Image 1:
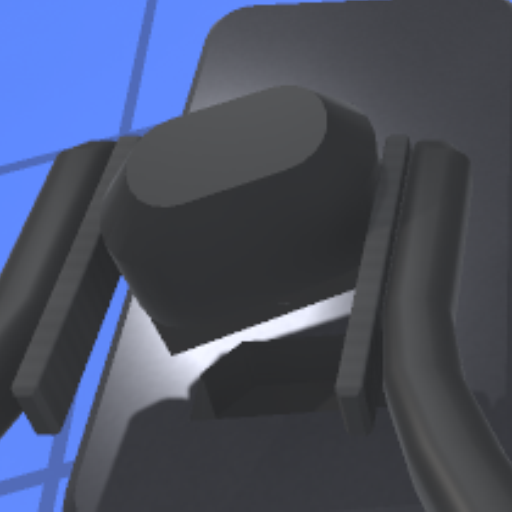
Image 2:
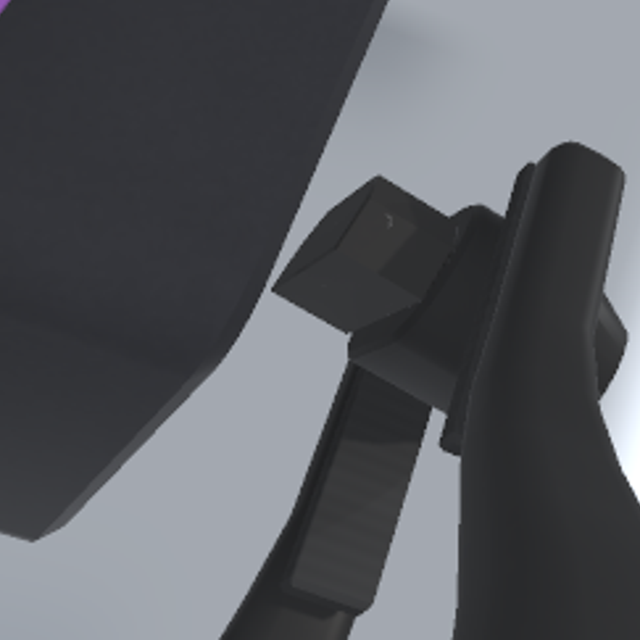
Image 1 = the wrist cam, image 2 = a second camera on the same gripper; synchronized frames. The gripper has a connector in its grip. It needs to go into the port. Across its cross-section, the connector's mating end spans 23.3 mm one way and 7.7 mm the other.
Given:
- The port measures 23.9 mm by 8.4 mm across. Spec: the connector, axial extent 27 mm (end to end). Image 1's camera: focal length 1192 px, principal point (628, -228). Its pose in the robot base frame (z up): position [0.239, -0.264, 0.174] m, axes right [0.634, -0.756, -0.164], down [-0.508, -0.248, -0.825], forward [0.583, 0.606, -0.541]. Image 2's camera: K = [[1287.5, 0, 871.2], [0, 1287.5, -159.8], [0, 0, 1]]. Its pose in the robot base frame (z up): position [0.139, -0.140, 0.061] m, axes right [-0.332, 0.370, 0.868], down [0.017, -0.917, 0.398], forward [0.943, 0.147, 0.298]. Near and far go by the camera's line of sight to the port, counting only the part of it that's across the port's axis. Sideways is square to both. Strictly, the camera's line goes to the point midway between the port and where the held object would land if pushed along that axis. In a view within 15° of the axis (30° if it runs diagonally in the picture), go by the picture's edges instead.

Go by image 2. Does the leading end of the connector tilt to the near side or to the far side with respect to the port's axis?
far side
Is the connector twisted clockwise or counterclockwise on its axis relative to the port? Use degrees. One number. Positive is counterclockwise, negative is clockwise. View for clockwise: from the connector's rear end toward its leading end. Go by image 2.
18
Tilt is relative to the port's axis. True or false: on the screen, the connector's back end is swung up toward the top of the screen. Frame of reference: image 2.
False
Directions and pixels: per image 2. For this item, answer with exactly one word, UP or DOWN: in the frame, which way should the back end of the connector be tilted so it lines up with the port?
UP
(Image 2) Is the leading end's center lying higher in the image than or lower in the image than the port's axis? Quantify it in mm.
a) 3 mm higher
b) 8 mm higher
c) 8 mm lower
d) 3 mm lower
b
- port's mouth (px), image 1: (315, 373)
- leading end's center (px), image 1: (281, 281)
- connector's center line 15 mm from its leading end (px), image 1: (254, 209)
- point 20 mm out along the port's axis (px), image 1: (284, 253)
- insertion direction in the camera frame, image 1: [0.00, 0.84, 0.54]
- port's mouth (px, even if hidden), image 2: (208, 290)
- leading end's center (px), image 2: (325, 230)
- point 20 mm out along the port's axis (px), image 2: (426, 372)
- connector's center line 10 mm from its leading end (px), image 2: (422, 288)
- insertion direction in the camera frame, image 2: [-0.78, -0.50, -0.38]
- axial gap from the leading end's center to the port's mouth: 6 mm
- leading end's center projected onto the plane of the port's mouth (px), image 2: (257, 202)
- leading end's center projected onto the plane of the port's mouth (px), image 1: (290, 316)
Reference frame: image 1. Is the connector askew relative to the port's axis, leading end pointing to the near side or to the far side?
far side
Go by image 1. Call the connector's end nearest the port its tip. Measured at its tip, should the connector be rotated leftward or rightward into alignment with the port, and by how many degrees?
Leftward, 3°
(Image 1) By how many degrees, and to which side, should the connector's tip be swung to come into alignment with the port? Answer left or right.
3 degrees, left
